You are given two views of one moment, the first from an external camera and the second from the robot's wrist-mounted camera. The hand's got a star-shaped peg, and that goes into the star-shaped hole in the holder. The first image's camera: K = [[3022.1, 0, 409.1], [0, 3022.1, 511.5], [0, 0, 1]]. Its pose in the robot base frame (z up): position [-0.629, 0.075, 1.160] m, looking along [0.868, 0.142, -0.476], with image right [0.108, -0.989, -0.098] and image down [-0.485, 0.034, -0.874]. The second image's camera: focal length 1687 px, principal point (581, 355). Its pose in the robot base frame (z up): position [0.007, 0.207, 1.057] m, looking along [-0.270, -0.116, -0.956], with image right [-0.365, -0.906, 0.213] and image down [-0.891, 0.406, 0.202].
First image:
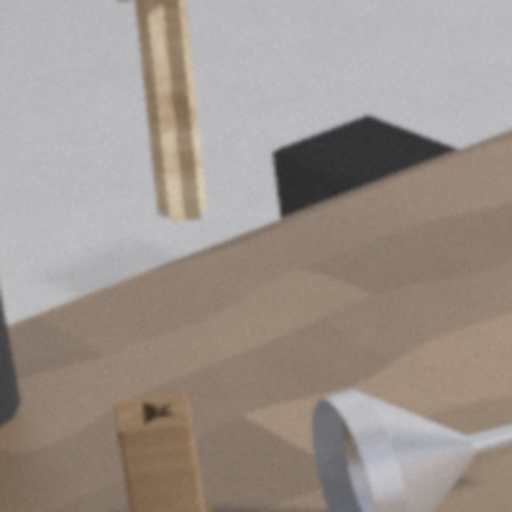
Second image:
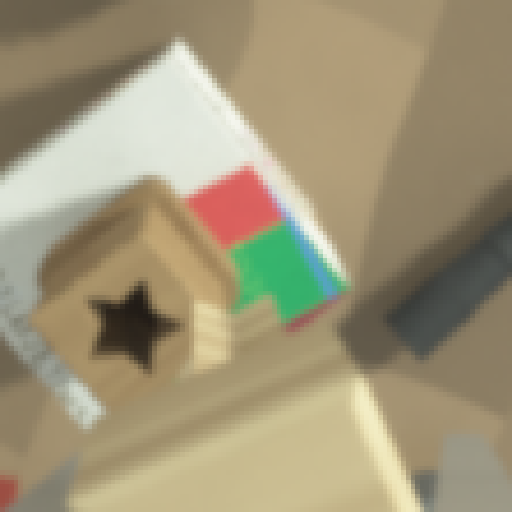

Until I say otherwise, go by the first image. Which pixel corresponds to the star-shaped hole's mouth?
(152, 411)
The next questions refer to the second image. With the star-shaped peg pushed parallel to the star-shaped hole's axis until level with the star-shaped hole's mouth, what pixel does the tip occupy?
(229, 268)
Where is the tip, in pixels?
(237, 348)
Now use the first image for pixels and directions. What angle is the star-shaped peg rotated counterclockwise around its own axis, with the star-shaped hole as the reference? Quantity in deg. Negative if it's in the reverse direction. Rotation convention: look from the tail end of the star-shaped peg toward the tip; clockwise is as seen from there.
-15
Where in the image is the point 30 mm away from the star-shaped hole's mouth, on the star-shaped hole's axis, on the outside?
(133, 292)
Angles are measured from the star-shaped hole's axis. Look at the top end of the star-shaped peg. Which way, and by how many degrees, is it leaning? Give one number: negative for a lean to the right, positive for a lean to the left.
-2°
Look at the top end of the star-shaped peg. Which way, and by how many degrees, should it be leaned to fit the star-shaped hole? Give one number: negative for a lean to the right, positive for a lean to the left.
+2°
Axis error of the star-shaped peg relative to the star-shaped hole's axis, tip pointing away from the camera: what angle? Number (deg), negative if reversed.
-2
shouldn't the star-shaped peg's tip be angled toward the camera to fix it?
no
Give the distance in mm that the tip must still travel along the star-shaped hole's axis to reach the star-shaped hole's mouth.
47.3 mm
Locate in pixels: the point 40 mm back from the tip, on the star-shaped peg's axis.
(165, 40)
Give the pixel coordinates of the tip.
(183, 215)
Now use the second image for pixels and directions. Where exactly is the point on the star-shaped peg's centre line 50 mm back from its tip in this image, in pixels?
(259, 466)
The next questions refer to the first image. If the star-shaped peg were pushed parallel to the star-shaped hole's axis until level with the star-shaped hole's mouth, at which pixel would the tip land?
(210, 405)
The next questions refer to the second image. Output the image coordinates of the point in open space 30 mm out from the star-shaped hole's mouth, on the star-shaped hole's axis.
(116, 384)
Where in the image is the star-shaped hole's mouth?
(129, 328)
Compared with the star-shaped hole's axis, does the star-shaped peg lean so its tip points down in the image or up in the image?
Down
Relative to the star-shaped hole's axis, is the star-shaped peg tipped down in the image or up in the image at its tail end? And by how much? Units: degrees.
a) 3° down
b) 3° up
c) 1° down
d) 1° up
b
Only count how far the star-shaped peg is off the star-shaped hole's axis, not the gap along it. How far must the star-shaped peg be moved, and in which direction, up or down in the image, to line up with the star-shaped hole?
6.6 mm down
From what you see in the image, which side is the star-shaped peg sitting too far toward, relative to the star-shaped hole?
The right
